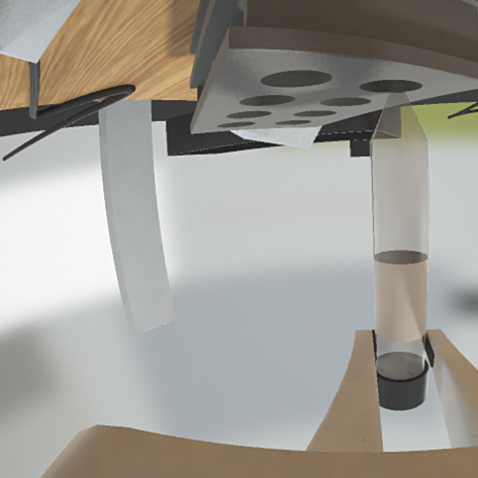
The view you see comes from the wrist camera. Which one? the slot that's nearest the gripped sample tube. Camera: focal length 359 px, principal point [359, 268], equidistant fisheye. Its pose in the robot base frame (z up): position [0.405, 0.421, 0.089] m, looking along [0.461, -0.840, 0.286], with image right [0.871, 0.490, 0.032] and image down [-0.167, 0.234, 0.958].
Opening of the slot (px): [391, 86]
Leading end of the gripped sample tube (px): [397, 91]
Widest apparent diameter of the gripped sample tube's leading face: 14 px
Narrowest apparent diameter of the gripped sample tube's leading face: 3 px
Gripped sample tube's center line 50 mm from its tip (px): [400, 269]
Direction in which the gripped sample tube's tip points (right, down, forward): [-0.03, -0.96, -0.29]
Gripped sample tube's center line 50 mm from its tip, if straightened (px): [400, 269]
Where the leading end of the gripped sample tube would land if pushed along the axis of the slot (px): [397, 86]

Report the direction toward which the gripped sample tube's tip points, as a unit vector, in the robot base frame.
[0.00, 0.00, -1.00]

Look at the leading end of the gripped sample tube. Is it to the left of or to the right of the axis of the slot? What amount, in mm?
Right, 1.7 mm

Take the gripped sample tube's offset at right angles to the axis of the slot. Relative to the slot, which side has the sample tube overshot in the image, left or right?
Right

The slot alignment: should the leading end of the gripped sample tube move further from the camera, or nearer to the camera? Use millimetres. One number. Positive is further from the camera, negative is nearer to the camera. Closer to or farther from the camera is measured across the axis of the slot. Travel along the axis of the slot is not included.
-0.3

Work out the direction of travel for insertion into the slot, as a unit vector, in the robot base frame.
[0.00, 0.00, -1.00]
